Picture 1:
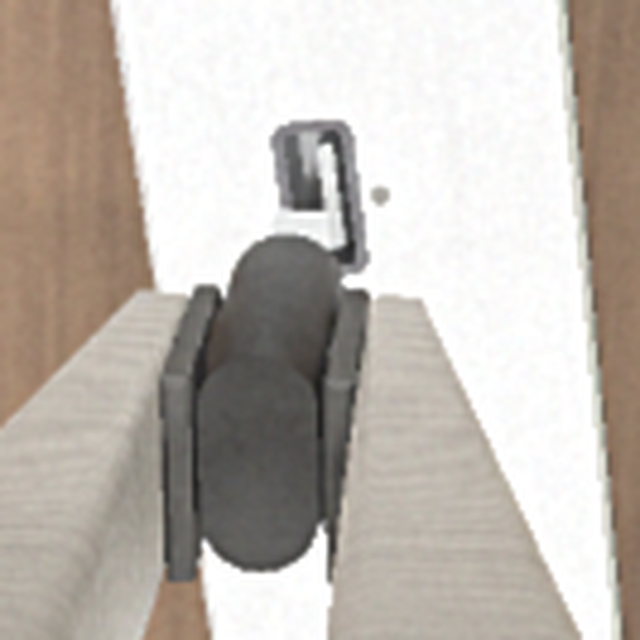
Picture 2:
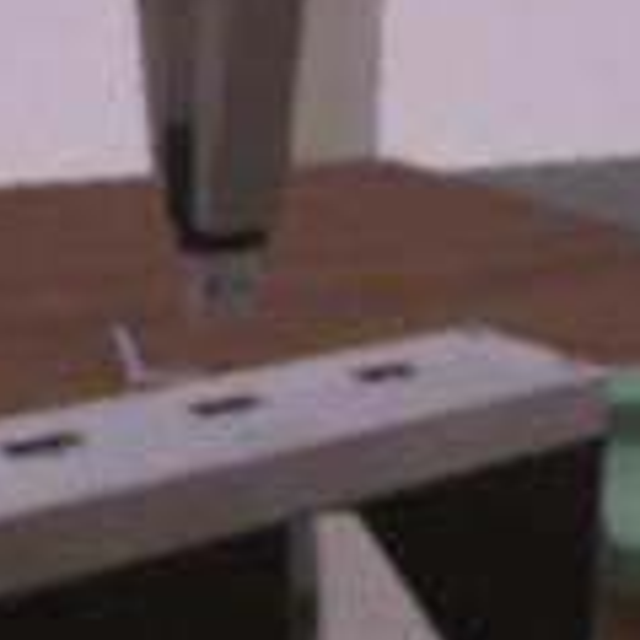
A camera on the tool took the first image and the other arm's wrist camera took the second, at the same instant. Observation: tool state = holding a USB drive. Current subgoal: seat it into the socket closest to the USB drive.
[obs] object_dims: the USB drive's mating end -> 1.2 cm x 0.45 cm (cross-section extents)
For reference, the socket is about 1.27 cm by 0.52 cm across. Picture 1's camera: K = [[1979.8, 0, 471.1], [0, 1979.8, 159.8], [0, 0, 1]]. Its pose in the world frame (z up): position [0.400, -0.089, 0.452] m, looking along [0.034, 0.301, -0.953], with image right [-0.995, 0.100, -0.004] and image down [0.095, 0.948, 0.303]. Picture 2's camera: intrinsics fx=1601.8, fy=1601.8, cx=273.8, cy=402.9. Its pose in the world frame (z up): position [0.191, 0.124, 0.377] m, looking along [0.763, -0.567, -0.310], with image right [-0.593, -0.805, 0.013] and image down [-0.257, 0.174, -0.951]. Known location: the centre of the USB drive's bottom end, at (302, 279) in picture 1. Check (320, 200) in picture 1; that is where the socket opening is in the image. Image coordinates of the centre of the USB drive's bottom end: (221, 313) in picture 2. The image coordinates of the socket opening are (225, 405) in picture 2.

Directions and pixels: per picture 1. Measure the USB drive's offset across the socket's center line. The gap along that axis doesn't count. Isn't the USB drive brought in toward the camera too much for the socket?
No
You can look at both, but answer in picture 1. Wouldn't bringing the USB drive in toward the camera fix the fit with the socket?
Yes
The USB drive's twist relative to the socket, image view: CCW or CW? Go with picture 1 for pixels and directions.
CW
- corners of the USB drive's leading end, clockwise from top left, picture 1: (273, 209), (330, 210), (330, 349), (275, 348)
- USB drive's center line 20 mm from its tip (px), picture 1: (278, 381)
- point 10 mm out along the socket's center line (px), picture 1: (311, 238)
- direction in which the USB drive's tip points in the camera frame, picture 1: [0.00, -0.30, 0.95]
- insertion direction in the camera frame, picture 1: [0.00, -0.30, 0.95]
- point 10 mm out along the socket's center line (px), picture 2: (226, 353)
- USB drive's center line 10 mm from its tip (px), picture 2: (222, 259)
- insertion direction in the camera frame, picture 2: [-0.01, 0.95, 0.31]
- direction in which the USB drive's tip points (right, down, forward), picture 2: [-0.01, 0.95, 0.31]
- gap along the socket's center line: 17.5 mm
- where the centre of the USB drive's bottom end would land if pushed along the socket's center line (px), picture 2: (221, 406)
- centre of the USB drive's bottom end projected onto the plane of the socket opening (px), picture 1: (319, 209)
